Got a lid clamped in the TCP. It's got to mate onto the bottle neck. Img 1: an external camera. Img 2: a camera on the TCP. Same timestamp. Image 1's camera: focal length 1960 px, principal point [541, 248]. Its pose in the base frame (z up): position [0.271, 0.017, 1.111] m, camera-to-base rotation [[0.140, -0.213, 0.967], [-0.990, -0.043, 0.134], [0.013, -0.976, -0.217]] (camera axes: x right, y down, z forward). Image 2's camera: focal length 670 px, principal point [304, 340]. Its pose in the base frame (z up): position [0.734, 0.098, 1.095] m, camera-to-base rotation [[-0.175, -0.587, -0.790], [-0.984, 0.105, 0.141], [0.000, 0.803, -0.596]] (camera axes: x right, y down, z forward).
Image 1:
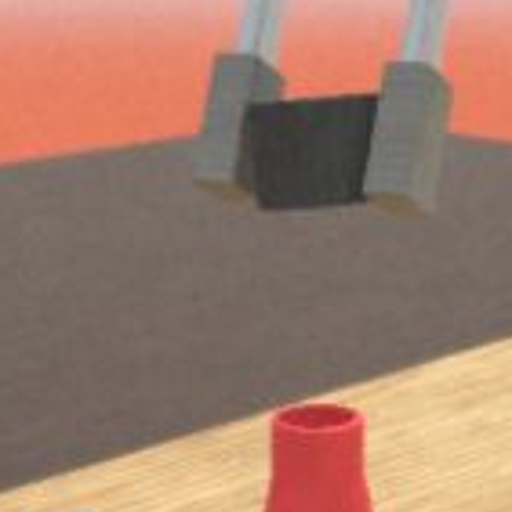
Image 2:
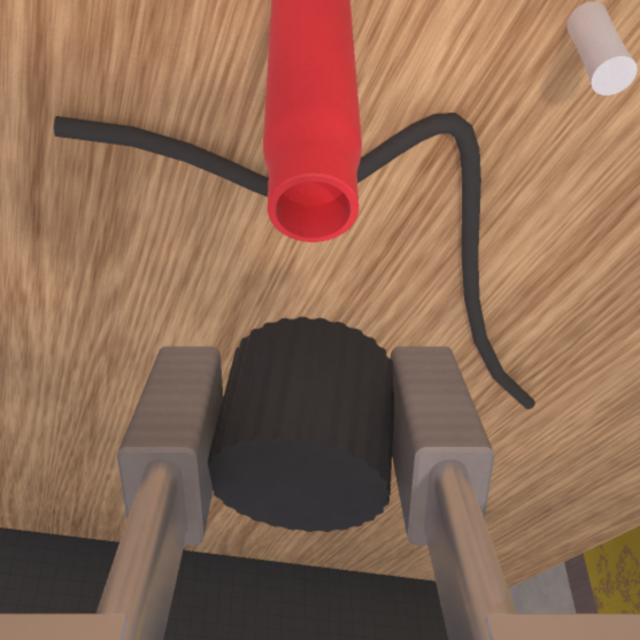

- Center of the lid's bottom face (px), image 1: [323, 203]
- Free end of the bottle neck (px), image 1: [317, 416]
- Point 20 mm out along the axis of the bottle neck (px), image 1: [316, 321]
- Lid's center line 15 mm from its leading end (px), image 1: [316, 128]
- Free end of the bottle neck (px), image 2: [313, 210]
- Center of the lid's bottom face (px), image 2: [313, 372]
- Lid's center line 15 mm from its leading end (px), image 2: [302, 452]
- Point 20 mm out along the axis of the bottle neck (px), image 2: [313, 283]
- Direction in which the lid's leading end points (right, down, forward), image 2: [0.12, -0.75, 0.65]
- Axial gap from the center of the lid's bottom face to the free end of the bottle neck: 43 mm
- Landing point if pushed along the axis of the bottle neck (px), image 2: [312, 192]
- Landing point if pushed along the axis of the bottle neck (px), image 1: [326, 410]
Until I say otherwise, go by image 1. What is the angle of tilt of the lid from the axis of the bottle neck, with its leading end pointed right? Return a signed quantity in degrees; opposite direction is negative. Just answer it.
5
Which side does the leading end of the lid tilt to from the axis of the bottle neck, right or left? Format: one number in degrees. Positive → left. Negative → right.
-5
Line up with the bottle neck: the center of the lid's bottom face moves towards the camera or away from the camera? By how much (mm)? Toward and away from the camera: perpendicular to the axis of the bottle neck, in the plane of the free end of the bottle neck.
5 mm towards
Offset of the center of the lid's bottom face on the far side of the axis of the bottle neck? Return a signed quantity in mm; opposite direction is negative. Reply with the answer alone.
5
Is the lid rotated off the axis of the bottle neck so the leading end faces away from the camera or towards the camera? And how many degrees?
7° towards
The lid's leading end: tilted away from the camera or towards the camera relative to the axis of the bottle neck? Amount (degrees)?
7° towards
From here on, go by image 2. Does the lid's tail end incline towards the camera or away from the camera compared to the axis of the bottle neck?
Towards
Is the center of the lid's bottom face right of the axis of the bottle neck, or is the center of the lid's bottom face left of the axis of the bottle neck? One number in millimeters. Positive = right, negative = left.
0
